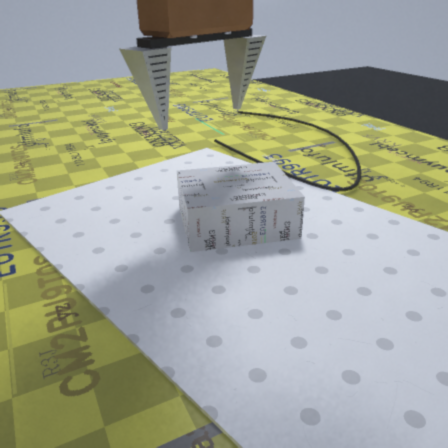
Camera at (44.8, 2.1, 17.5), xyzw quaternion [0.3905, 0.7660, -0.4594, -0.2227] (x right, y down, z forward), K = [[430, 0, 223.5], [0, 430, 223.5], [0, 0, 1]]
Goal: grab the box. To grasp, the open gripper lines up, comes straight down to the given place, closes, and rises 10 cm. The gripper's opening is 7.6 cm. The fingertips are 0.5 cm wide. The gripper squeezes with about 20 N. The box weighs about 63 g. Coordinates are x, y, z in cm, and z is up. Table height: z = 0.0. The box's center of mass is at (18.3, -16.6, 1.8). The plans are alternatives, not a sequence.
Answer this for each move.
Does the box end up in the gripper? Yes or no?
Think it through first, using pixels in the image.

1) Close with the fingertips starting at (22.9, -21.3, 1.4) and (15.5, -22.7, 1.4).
Open fingertips: (157, 213) and (201, 180)
Their height above the table: 1.4 cm
Way in: clear.
The fingers overlap it by 2.3 cm from their tips.
They meet a corner or a slope.
That's too steep for friction to hold.
Answer: No

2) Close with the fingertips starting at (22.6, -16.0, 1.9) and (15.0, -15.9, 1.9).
Open fingertips: (209, 224) and (264, 191)
Their height above the table: 1.9 cm
Way in: a finger hits the box at (267, 173).
Answer: No
